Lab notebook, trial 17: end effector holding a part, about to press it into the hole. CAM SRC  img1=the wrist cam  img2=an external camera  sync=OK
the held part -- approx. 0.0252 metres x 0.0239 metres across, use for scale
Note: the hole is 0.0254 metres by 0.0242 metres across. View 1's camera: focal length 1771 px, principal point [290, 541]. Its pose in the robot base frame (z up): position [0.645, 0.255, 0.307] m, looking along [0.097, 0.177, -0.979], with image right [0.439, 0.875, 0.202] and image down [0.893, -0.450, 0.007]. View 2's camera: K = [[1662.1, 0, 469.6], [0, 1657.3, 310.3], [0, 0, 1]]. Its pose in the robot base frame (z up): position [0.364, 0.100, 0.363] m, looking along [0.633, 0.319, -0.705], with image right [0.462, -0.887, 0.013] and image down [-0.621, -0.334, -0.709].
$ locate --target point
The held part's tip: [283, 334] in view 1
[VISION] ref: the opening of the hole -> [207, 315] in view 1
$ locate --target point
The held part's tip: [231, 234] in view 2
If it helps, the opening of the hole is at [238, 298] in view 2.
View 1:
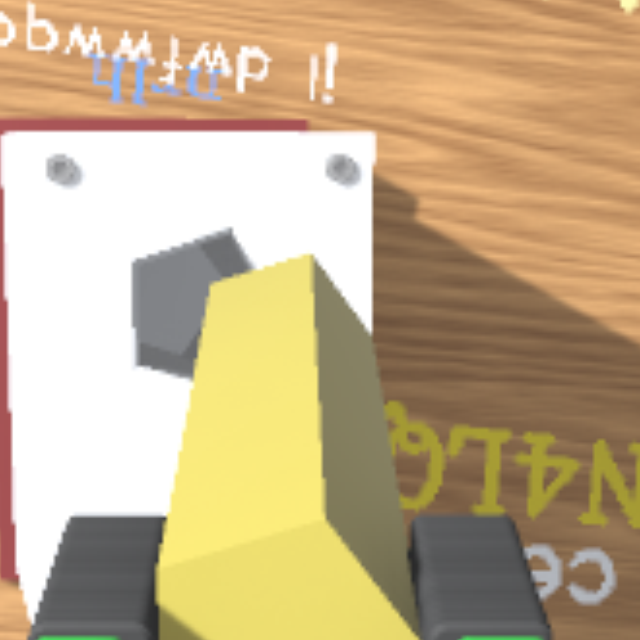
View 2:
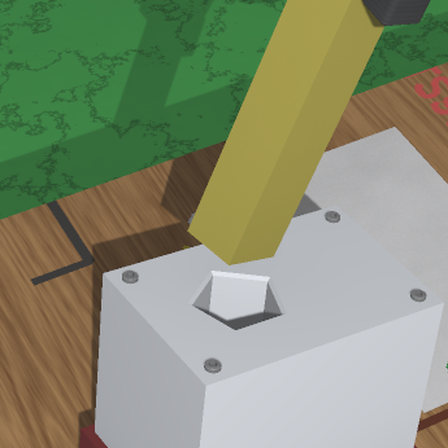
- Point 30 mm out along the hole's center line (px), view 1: [242, 334]
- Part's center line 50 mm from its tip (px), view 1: [281, 436]
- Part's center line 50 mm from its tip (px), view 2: [293, 99]
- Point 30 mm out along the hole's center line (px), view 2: [248, 212]
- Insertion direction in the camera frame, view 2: [-0.17, 0.78, 0.60]
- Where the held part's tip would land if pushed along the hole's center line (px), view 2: [226, 279]
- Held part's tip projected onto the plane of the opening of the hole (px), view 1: [262, 324]
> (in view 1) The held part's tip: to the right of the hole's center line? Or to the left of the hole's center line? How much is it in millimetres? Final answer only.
Right, 8.8 mm
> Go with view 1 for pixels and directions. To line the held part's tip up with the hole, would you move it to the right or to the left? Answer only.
Left
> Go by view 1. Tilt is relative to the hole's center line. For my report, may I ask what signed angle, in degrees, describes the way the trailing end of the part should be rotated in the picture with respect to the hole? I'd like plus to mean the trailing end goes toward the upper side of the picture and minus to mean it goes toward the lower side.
+9°
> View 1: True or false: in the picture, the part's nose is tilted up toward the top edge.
True
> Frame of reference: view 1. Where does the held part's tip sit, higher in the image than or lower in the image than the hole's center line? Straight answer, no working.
Lower
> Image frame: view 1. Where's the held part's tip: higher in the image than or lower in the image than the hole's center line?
Lower
